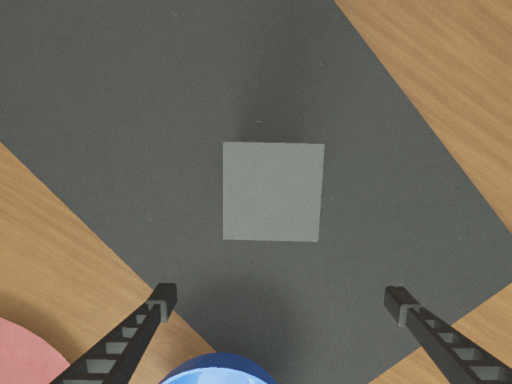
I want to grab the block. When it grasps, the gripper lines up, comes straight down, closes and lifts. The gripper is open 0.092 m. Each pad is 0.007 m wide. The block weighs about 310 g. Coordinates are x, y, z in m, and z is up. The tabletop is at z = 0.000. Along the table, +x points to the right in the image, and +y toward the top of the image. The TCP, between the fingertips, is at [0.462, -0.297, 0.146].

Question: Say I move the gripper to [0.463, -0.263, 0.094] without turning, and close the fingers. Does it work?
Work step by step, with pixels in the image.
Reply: Open fingertips: [200, 196] and [352, 197]
Their height above the table: 0.094 m
Way in: clear.
Between the pads: nothing. They close 0.002 m short of it.
Answer: No.
